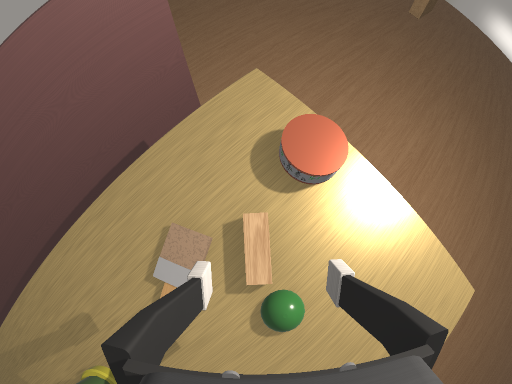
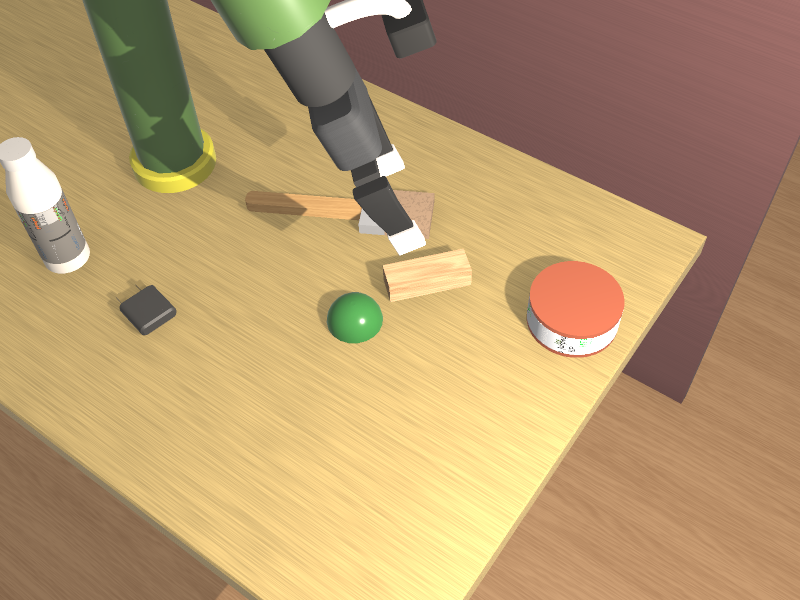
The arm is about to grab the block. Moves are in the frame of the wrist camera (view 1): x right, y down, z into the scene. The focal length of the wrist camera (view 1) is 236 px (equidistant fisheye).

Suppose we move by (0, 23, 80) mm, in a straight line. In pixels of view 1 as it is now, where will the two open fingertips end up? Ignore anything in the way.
(226, 270) and (303, 270)

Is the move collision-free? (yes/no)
yes

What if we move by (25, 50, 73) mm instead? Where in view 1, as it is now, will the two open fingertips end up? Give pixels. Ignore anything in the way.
(250, 298) and (326, 294)

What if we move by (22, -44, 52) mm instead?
(246, 209) and (334, 208)

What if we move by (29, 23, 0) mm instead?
(253, 307) and (360, 299)
